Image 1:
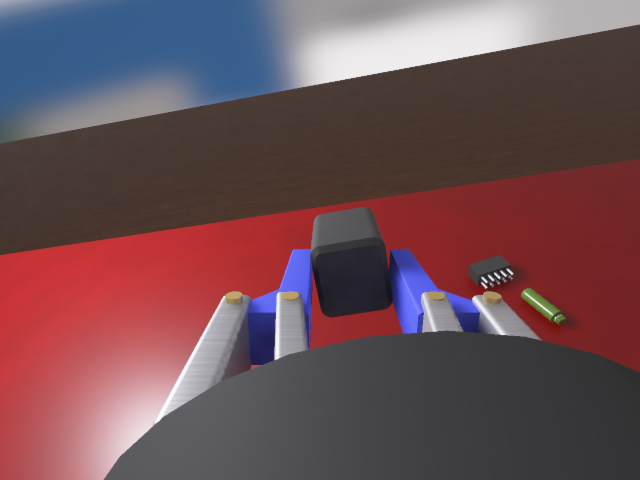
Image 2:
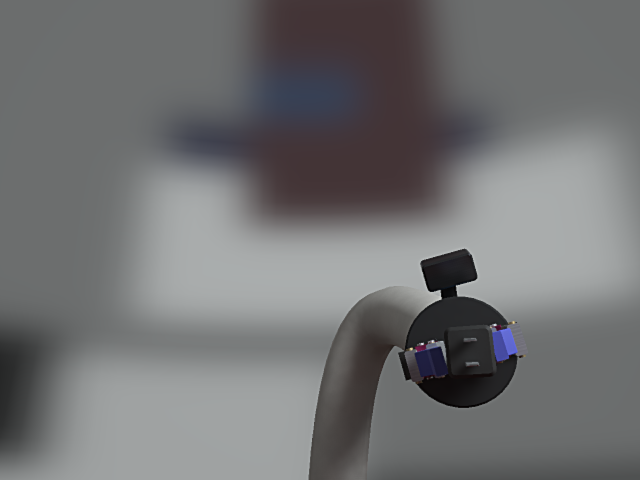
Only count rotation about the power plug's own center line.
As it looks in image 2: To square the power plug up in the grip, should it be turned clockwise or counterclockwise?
Counterclockwise
